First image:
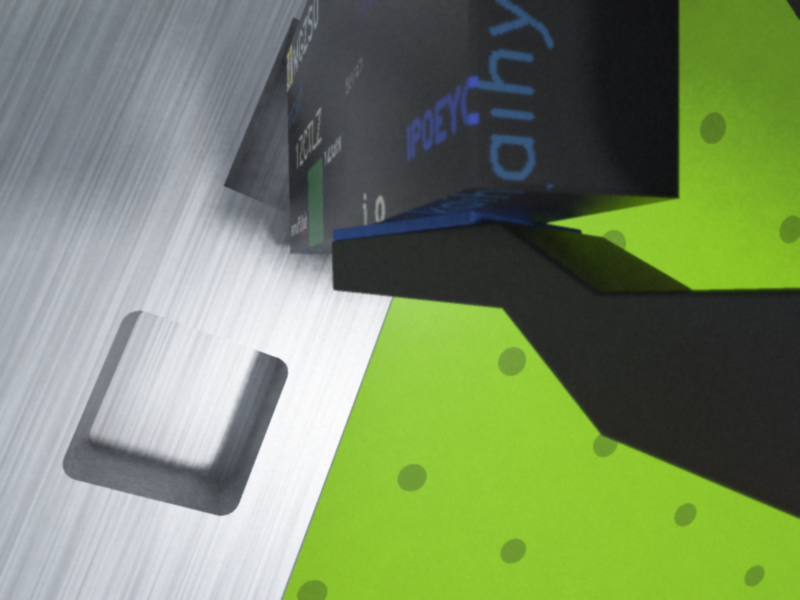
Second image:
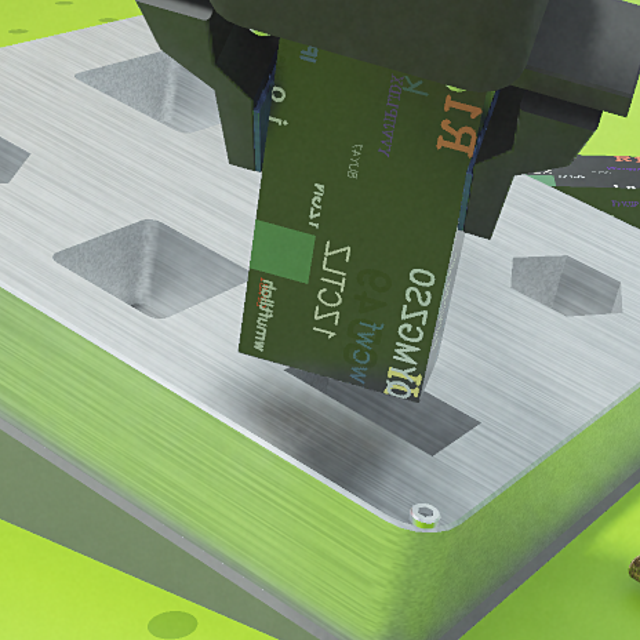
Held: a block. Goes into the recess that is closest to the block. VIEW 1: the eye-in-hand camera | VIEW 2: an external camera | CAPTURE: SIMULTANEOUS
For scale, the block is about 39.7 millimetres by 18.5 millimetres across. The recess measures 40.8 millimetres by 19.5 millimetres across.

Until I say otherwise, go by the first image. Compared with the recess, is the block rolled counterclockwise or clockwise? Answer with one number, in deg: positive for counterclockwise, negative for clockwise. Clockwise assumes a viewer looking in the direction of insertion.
22

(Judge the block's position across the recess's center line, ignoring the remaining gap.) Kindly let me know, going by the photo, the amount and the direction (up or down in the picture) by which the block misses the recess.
Down, 10.3 mm

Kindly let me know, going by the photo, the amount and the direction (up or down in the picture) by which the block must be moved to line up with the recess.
Up, 10.3 mm

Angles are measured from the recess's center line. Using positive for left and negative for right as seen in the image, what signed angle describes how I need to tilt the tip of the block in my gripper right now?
-2°

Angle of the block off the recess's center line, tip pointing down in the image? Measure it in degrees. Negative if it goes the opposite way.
-1
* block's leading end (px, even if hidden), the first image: (333, 158)
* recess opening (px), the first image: (301, 120)
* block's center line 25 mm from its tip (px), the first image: (367, 125)
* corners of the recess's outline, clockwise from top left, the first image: (293, 17), (373, 60), (309, 222), (223, 185)
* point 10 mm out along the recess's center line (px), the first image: (308, 105)
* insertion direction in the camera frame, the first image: [-0.31, 0.00, 0.95]
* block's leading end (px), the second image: (339, 357)
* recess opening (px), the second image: (382, 396)
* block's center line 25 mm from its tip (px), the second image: (357, 256)
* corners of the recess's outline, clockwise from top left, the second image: (283, 370), (336, 341), (481, 422), (432, 456)
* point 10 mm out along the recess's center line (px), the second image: (391, 358)
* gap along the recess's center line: 9.7 mm
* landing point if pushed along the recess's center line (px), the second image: (331, 394)
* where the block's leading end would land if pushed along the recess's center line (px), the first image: (324, 168)
